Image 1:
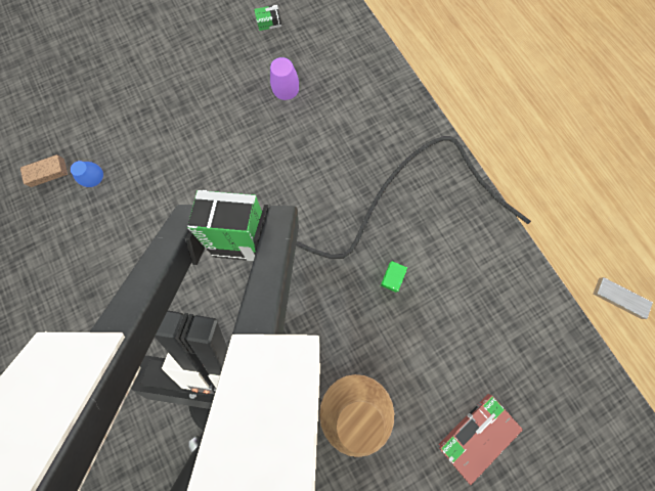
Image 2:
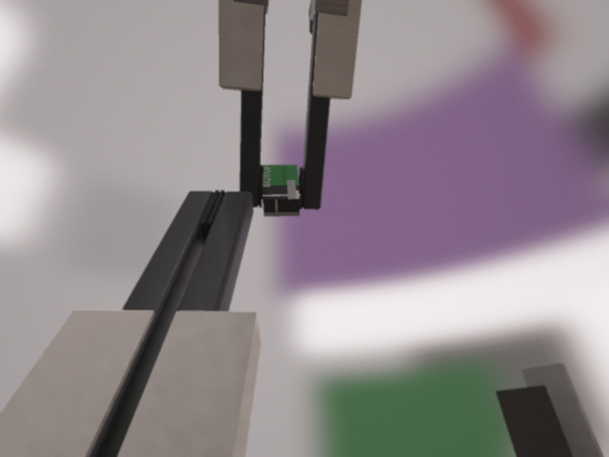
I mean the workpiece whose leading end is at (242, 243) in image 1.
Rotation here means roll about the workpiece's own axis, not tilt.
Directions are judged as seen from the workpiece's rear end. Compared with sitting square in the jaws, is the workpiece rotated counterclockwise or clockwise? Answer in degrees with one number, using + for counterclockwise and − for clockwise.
-4.8
